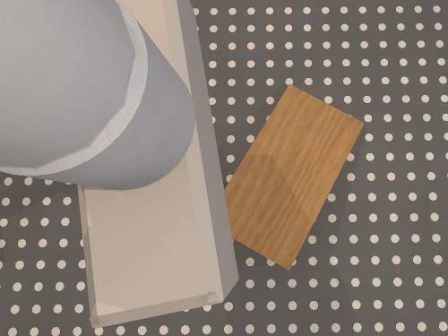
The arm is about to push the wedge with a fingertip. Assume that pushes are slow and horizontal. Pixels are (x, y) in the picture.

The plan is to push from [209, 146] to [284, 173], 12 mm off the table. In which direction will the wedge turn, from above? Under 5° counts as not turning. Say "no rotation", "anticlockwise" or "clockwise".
clockwise
